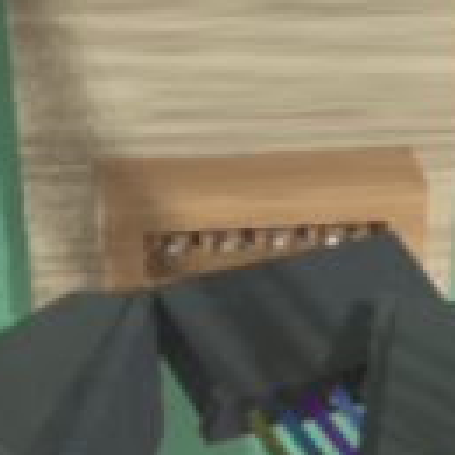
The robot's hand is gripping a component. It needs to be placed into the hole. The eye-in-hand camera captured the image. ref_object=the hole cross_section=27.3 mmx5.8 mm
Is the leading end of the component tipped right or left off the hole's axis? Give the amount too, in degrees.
Left, 14 degrees
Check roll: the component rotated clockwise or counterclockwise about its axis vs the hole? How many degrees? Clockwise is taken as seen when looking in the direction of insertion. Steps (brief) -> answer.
Across its leading end, its midline runs from [146, 303] to [385, 246]
Matched to the hole, that would run from [143, 315] to [389, 235]
So it's rolled about 7° clockwise
Answer: Clockwise, 7 degrees
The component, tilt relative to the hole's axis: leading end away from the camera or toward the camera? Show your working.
Leading end at [271, 273]
10 mm back along its center line: [322, 348]
If it were straight, that would be at [287, 324]
The difference has a component of 41.0 px away from the camera
At about 9.19 px/mm, that's 41.0 / 9.19 = 4.5 mm
Its back end leans asin(4.5 / 10) = 27° that way, so its leading end points toward the camera
Answer: Toward
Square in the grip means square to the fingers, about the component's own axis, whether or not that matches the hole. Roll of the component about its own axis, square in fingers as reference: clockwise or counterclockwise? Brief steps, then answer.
Across its leading end, its midline runs from [146, 303] to [385, 246]
Square in the fingers, that would run from [145, 334] to [391, 215]
So it's rolled about 20° clockwise
Answer: Clockwise
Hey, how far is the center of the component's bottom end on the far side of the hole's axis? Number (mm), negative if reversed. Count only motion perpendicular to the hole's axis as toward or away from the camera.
-10.2
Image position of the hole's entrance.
[268, 249]
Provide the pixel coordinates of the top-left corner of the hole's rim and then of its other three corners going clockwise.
[143, 233], [389, 220], [387, 265], [145, 280]
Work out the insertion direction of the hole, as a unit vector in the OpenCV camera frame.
[-0.24, -0.54, 0.80]
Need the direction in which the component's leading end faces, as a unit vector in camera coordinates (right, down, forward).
[-0.53, -0.74, 0.41]
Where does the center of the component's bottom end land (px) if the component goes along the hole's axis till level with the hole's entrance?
[239, 171]
